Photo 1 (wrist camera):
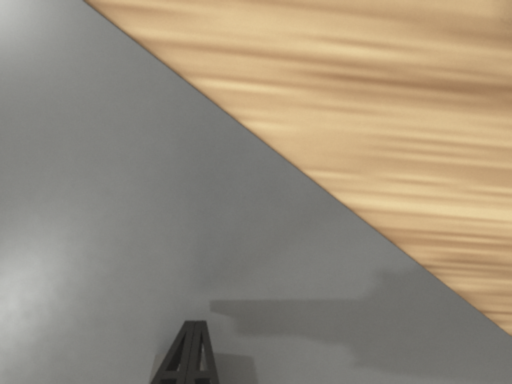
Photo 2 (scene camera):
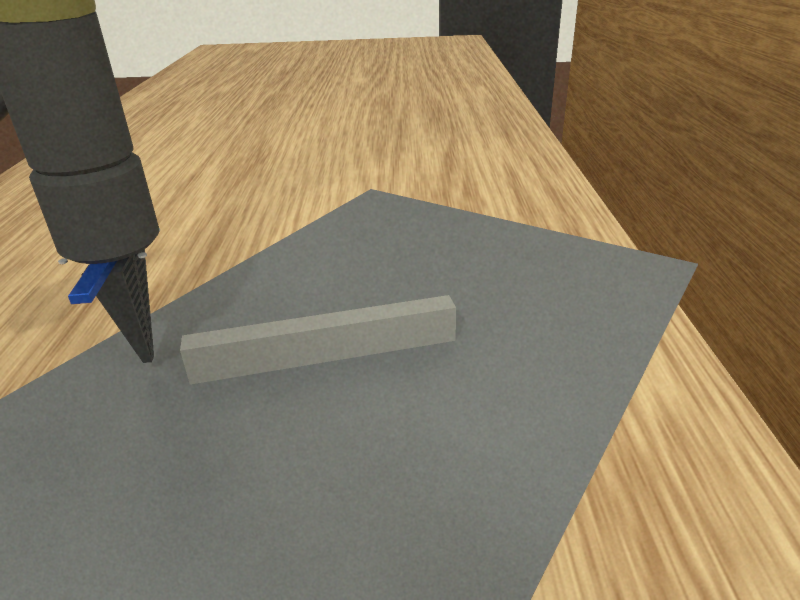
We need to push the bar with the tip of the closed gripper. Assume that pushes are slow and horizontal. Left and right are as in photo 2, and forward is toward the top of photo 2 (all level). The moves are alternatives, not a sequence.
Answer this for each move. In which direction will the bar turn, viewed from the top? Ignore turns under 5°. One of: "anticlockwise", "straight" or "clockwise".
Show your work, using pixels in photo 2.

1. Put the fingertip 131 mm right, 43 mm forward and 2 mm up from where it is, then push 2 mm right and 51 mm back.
Center of mass: (324, 338)
Path: (344, 316) to (341, 359)
Looking along the push, its line passes 13 mm left of the center of mass.
Pushing on the left turns it clockwise.
Answer: clockwise

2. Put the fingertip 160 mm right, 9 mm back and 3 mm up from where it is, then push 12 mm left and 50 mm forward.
Center of mass: (324, 338)
Path: (382, 358) to (368, 316)
Looking along the push, its line passes 35 mm right of the center of mass.
Pushing on the right turns it counterclockwise.
Answer: anticlockwise

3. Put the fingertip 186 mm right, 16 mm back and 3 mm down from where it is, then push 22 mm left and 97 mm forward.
Center of mass: (324, 338)
Path: (422, 370) to (390, 294)
Looking along the push, its line passes 59 mm right of the center of mass.
Pushing on the right turns it counterclockwise.
Answer: anticlockwise

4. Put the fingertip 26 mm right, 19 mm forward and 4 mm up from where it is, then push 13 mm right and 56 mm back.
Center of mass: (324, 338)
Path: (192, 338) to (187, 389)
Looking along the push, its line passes 90 mm right of the center of mass.
Pushing on the right turns it counterclockwise.
Answer: anticlockwise

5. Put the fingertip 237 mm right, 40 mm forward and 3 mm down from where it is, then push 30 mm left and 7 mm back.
Center of mass: (324, 338)
Path: (488, 321) to (448, 327)
The line of the push goes through the center of mass.
That leaves almost no lever to turn it.
Answer: straight

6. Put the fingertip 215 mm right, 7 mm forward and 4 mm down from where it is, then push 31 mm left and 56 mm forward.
Center of mass: (324, 338)
Path: (462, 349) to (414, 307)
Looking along the push, its line passes 80 mm right of the center of mass.
Pushing on the right turns it counterclockwise.
Answer: anticlockwise
